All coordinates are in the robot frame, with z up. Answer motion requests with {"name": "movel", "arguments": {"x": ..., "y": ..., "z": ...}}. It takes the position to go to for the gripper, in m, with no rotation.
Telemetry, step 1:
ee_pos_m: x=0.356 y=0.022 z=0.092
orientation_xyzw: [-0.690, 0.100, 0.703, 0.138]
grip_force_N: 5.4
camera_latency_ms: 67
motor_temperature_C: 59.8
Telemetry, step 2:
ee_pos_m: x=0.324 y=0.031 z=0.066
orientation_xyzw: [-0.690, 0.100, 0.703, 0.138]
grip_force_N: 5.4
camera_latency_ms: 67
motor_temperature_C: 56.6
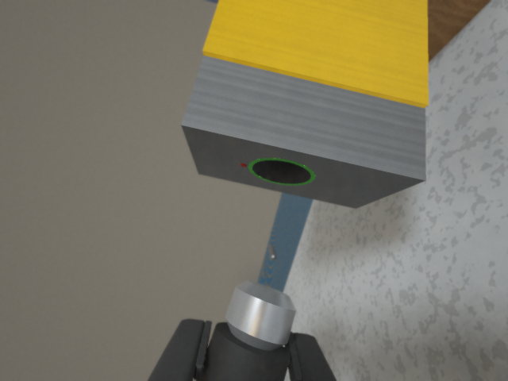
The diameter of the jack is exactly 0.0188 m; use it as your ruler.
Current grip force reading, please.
5.4 N

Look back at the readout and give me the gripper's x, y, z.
x=0.324 y=0.031 z=0.066
